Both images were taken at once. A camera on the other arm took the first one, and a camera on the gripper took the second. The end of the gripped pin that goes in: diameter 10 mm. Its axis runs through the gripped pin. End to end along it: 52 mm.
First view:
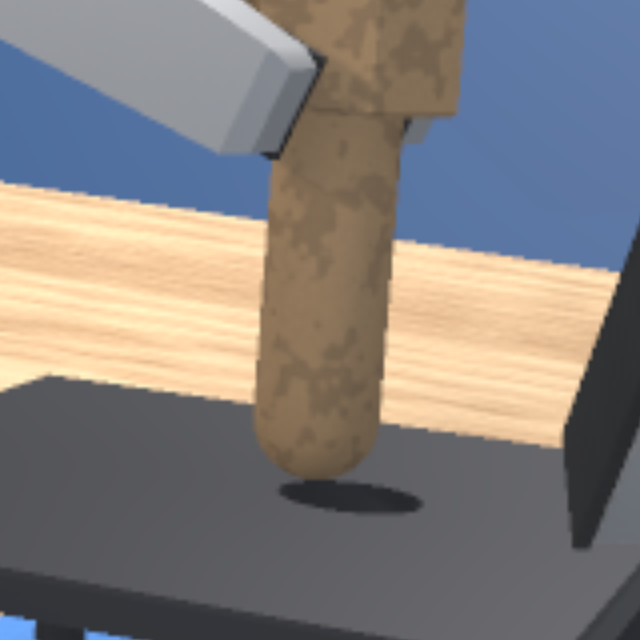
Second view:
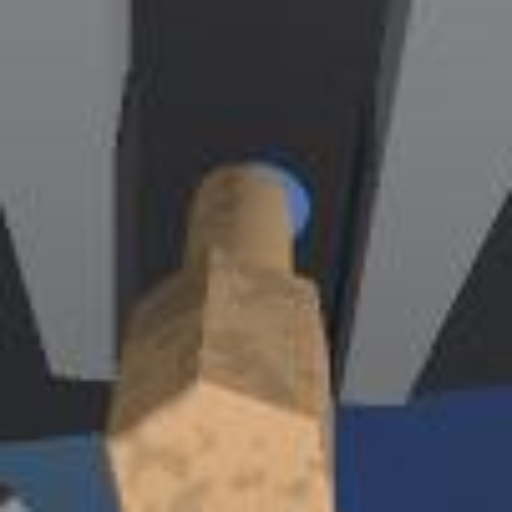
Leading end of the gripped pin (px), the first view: [311, 477]
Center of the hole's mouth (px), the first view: [350, 496]
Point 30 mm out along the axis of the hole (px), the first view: [380, 121]
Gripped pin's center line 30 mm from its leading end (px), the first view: [340, 103]
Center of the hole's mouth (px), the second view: [253, 214]
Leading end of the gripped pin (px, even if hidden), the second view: [242, 192]
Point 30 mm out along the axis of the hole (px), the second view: [243, 364]
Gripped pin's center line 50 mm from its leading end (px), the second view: [220, 470]
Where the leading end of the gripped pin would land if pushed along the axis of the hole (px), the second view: [243, 188]
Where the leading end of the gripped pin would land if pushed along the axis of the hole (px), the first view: [310, 492]
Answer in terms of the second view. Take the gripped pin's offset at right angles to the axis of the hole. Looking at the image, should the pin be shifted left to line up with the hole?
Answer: No
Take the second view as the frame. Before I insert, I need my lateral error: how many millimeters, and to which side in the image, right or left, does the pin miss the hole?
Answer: 1 mm, left
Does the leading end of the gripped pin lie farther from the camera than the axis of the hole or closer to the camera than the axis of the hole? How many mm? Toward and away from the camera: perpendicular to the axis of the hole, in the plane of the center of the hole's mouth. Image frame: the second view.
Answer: Closer, 3 mm
